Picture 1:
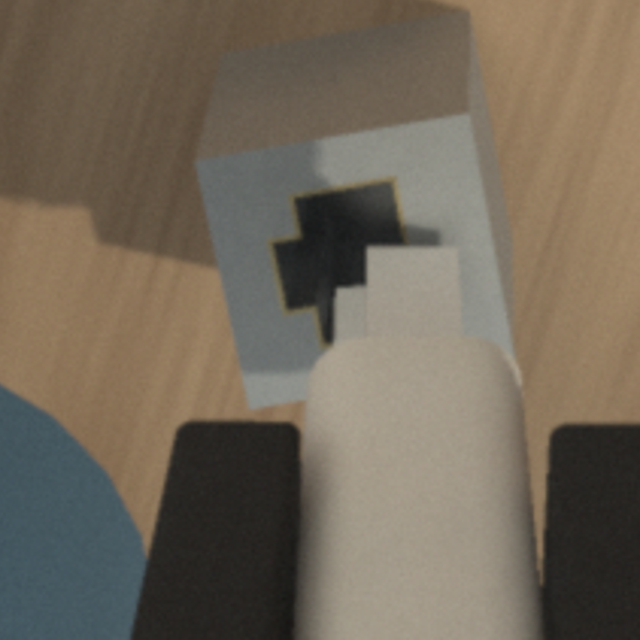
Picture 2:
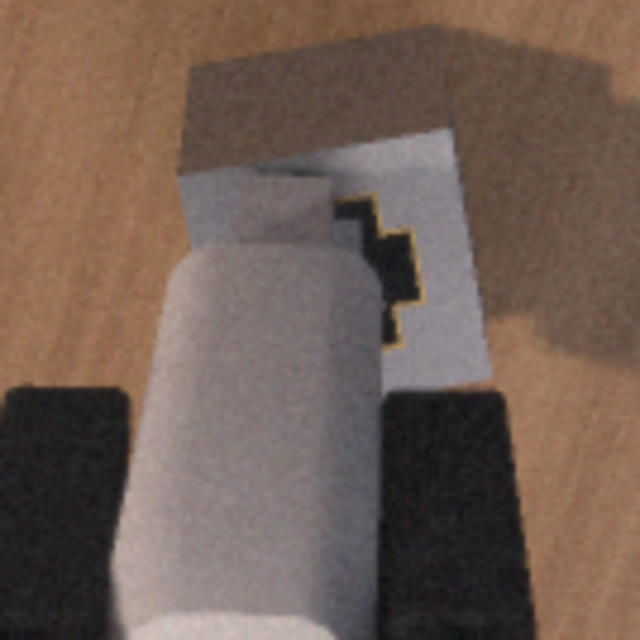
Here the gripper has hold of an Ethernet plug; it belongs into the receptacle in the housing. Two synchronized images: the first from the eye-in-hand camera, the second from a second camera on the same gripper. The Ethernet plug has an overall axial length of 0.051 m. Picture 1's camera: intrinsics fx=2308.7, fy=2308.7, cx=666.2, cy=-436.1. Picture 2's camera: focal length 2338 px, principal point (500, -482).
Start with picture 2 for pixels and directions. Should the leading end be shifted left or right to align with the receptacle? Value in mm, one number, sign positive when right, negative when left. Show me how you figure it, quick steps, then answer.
Leading end at (284, 247), receptacle at (337, 279)
Gap along the axis ≈ 1.4 mm
Pushed straight in, it lands at (284, 237)
Its miss has a component of 52.8 px left
Scale that way ≈ 13.52 px/mm
Offset = 52.8 / 13.52 = 3.9 mm
So: 3.9

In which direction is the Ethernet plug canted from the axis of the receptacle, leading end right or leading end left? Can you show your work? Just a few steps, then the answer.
Leading end at (284, 247)
30 mm back along its center line: (258, 488)
If it were straight, that would be at (277, 503)
The difference has a component of 19.6 px left
At about 16.51 px/mm, that's 19.6 / 16.51 = 1.2 mm
Its rear end leans asin(1.2 / 30) = 2° that way, so its leading end points right
So: Right

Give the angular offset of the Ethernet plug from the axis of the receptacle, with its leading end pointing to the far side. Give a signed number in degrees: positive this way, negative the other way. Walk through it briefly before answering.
If it were straight, the Ethernet plug would be seen about 30° from end-on
It's seen about 28° from end-on
Its rear end leans 30 - 28 = 2° to the near side, so its leading end points to the far side
So: 2

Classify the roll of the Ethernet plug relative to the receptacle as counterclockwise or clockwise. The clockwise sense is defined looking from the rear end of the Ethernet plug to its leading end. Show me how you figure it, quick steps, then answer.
Across its leading end, its midline runs from (224, 245) to (344, 249)
Matched to the receptacle, that would run from (225, 256) to (343, 237)
So it's rolled about 12° clockwise
So: Clockwise

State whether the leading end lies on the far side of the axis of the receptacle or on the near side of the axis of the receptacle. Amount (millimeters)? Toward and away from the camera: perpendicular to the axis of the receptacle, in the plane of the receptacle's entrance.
Near side, 3.5 mm

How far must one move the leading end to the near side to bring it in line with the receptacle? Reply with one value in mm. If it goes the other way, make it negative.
-3.5

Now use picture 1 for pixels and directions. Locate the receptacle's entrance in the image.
(357, 263)

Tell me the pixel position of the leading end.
(410, 314)

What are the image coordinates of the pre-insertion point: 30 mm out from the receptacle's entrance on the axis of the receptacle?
(332, 516)

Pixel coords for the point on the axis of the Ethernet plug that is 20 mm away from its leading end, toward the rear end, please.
(413, 487)

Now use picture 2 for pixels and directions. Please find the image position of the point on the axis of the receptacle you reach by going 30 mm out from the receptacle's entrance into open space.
(341, 537)

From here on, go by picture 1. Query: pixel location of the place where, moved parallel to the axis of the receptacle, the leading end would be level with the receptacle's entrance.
(410, 304)

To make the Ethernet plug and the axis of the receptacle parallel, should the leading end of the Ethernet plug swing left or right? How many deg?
Right, 2°

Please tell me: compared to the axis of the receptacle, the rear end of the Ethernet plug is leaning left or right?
Right

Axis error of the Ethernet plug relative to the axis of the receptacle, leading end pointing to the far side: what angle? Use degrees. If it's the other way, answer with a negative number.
-2

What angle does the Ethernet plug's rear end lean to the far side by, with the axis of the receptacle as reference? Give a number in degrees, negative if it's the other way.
2

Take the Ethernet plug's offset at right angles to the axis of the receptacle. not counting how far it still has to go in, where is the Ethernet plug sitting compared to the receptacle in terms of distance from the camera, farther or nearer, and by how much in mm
farther, 3.2 mm

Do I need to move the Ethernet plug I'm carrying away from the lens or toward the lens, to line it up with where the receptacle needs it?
I need to move it toward the lens.
